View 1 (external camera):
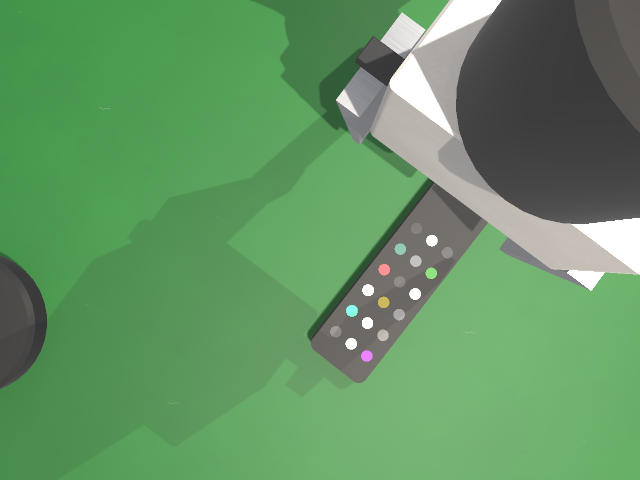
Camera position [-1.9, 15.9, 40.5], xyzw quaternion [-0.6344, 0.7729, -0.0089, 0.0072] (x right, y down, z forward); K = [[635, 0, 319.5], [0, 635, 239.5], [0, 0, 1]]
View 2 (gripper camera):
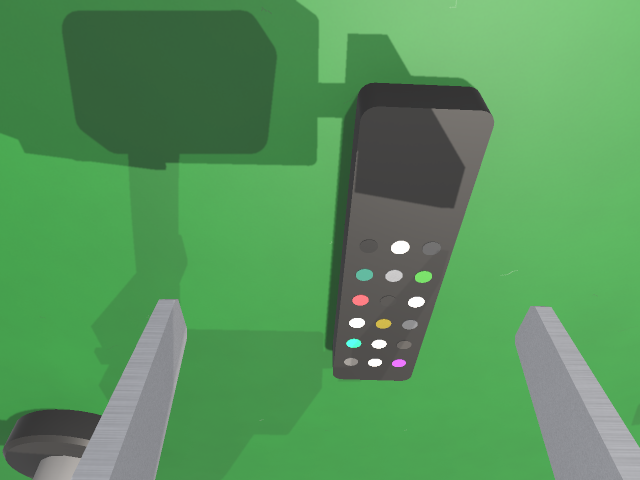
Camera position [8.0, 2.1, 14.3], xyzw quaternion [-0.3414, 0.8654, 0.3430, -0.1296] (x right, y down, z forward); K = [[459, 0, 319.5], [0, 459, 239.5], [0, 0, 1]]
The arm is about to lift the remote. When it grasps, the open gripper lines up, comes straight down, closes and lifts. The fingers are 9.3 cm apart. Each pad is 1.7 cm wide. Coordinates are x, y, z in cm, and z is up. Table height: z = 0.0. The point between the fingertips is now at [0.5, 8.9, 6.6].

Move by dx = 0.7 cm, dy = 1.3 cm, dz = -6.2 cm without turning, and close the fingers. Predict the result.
A finger hits the remote on the way in.

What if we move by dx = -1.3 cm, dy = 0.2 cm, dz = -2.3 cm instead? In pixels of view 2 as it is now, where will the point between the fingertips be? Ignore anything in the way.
[375, 280]

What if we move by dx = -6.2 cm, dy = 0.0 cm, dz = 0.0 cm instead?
[483, 396]
